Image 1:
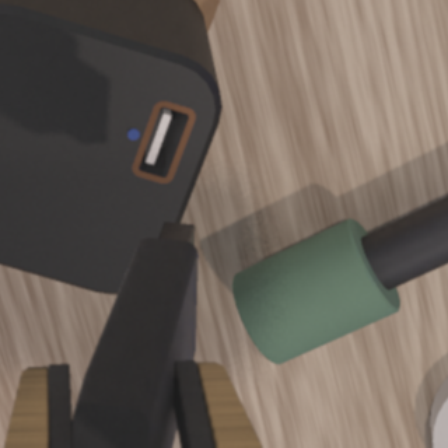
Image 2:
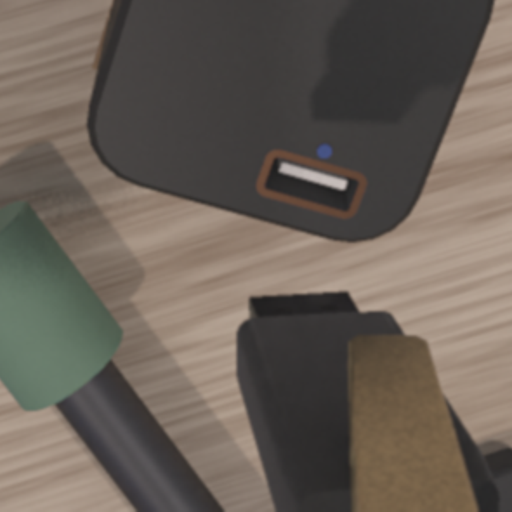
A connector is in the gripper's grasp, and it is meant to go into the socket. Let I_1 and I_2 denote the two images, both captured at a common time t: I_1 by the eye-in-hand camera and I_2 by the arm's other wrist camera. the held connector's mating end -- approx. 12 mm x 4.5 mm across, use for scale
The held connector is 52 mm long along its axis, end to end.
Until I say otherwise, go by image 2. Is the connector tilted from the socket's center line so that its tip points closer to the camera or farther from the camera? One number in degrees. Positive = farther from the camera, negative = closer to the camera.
10
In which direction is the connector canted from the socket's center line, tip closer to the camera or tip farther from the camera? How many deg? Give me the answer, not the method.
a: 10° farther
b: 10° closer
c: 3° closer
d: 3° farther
a
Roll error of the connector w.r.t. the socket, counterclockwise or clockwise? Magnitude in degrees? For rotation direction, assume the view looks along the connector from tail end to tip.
18° counterclockwise
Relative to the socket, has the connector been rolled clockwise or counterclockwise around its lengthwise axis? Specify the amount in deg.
18° counterclockwise
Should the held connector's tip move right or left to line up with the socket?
Right
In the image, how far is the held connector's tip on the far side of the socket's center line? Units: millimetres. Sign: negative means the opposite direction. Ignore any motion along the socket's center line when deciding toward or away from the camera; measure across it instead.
0.6
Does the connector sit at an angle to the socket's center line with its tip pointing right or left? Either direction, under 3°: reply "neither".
Left
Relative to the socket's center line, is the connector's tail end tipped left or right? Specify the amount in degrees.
7° right
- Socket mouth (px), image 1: [163, 142]
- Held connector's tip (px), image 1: [178, 260]
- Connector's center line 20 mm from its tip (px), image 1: [158, 326]
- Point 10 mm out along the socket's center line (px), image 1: [165, 168]
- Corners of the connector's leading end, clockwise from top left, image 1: [164, 220], [195, 223], [193, 300], [162, 296]
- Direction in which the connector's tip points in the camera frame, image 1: [0.23, -0.24, 0.94]
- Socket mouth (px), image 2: [311, 184]
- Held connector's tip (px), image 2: [298, 311]
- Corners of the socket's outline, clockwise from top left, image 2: [274, 155], [360, 180], [348, 212], [262, 188]
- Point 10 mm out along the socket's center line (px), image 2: [316, 216]
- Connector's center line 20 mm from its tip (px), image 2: [329, 376]
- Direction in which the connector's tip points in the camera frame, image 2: [-0.16, -0.13, 0.98]
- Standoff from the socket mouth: 32.5 mm
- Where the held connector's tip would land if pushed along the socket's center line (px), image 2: [285, 191]
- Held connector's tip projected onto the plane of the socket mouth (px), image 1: [169, 162]
